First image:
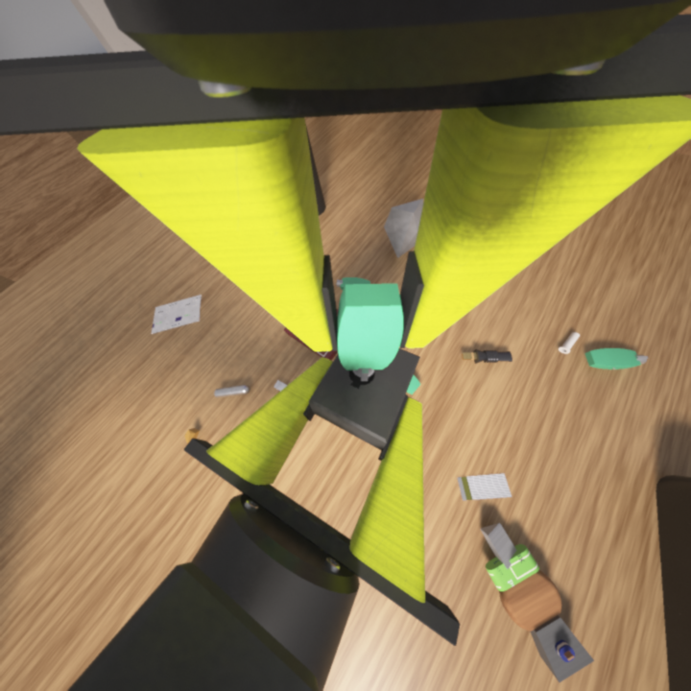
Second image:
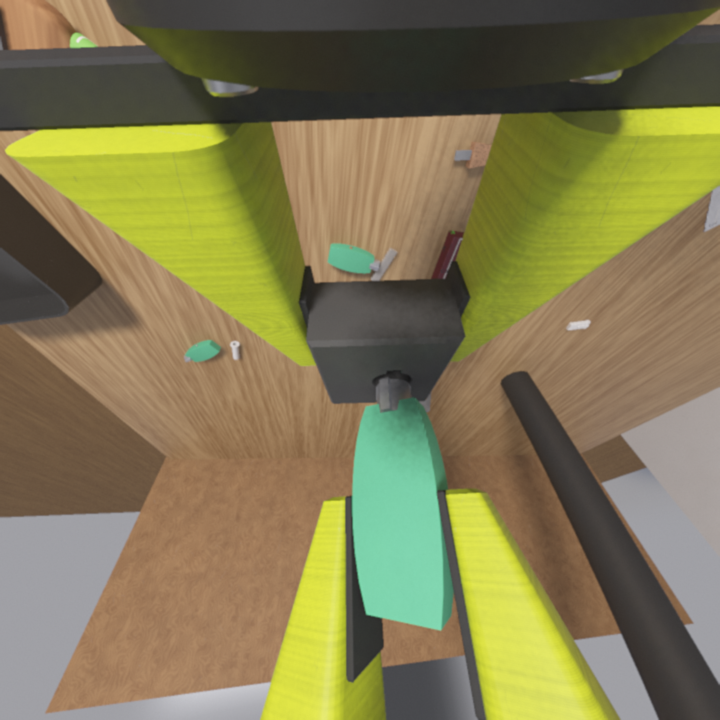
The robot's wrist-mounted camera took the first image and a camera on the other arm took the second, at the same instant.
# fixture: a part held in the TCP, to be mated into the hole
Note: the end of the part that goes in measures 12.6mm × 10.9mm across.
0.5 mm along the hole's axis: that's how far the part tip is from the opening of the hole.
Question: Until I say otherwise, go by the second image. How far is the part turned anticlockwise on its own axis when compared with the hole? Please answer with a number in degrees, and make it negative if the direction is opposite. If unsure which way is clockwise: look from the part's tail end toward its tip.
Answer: 28
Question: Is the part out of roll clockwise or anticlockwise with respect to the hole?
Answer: Anticlockwise
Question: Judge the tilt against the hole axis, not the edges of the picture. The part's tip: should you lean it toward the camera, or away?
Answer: toward
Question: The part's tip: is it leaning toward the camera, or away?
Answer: away
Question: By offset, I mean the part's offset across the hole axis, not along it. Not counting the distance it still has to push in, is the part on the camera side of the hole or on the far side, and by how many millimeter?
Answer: On the far side, 3 mm.
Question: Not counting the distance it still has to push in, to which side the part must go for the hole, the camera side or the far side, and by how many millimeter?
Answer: To the camera side, 3 mm.
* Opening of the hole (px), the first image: [361, 372]
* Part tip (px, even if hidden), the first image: [363, 367]
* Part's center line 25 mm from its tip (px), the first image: [366, 341]
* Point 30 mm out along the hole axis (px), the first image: [365, 337]
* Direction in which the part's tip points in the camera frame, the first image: [0.00, 0.52, 0.85]
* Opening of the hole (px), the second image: [392, 381]
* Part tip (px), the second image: [393, 386]
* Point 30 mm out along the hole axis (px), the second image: [402, 491]
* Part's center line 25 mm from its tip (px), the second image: [399, 472]
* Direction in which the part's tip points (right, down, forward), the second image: [0.00, -0.84, 0.54]
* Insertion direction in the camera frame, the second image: [-0.02, -0.86, 0.51]
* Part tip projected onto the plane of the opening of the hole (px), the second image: [392, 384]
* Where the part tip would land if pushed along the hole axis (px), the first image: [363, 367]
